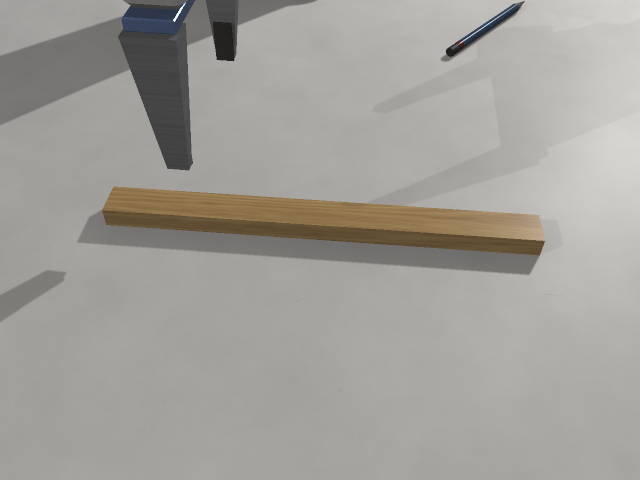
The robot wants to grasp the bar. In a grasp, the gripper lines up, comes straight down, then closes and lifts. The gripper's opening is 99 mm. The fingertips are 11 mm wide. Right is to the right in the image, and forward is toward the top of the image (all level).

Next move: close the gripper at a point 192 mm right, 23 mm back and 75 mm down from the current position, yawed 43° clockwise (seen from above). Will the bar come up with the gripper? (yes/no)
no
